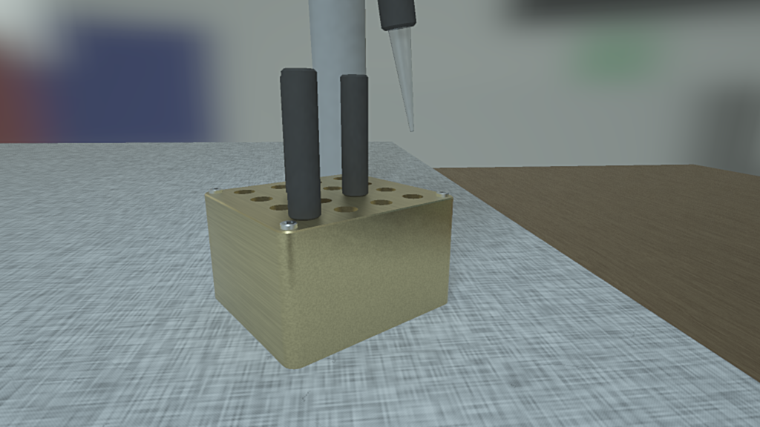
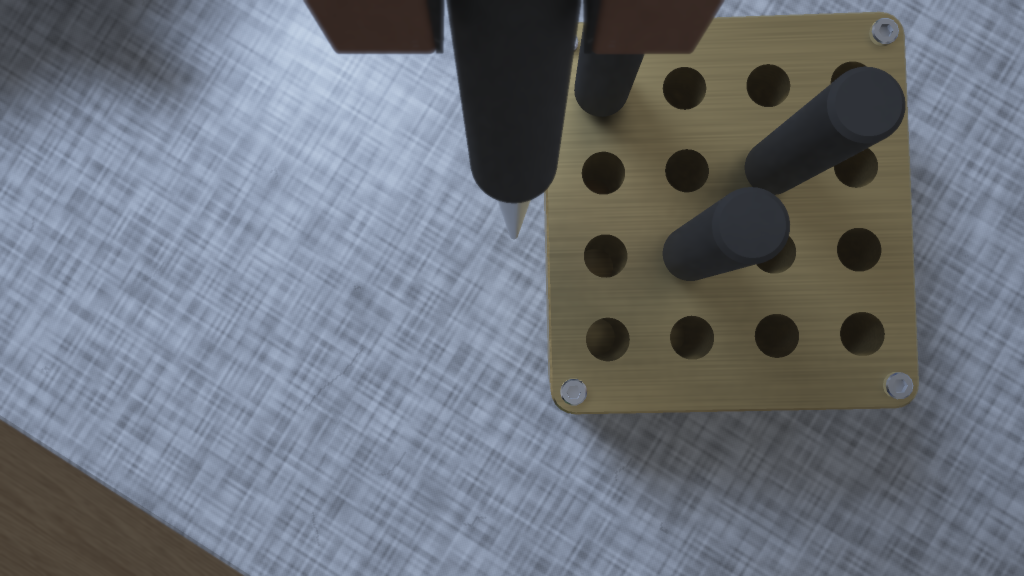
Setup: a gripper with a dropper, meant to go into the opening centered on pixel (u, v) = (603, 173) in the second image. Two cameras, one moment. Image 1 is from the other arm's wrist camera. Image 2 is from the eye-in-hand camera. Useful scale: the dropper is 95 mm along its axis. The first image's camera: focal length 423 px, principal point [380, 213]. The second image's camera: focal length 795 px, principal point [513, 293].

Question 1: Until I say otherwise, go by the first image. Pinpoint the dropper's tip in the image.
[412, 131]
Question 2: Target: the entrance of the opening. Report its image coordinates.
[345, 209]
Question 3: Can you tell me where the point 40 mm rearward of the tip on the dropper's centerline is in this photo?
[398, 23]
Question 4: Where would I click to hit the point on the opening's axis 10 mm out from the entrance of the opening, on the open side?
[345, 186]
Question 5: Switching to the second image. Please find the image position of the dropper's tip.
[513, 235]
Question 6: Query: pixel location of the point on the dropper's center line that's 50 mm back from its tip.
[513, 132]
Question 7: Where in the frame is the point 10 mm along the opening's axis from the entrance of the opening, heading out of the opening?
[606, 164]
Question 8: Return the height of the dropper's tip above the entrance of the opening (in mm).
33.7 mm
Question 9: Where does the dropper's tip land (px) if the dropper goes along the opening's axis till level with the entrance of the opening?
[518, 250]
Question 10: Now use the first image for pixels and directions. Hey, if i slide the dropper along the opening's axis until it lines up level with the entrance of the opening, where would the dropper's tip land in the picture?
[409, 212]
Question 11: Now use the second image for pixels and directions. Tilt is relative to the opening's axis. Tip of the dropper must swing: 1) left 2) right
2
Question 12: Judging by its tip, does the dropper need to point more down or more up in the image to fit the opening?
up
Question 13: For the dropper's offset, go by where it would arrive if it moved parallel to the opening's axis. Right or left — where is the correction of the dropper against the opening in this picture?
Right
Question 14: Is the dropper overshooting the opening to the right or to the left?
left
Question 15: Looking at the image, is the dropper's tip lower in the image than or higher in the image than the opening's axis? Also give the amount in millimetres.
Lower, 18.7 mm
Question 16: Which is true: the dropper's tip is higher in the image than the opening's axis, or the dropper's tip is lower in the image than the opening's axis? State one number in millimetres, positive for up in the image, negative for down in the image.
-18.7
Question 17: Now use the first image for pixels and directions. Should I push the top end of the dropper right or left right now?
Right
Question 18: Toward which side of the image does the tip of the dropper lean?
Right
